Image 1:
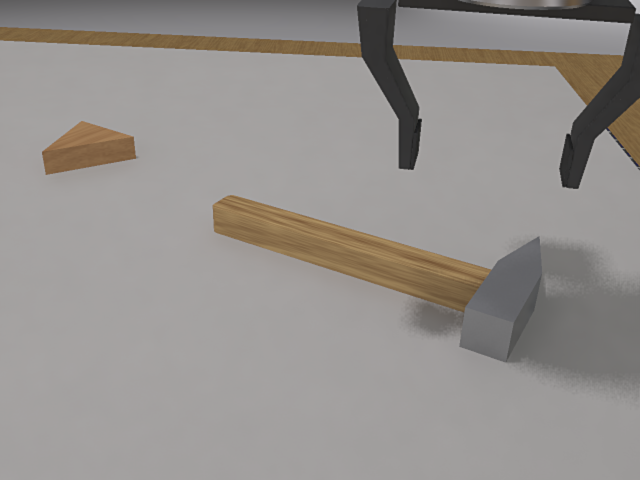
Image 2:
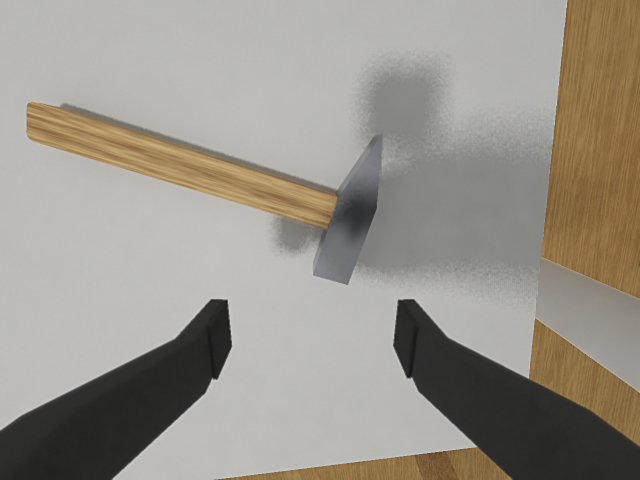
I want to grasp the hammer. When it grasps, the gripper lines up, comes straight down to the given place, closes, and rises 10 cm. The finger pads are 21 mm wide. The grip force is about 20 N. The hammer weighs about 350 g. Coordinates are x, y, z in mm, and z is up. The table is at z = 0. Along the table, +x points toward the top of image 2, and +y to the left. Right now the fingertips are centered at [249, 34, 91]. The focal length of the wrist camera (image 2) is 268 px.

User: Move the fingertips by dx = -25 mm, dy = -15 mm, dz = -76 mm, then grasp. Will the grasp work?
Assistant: No
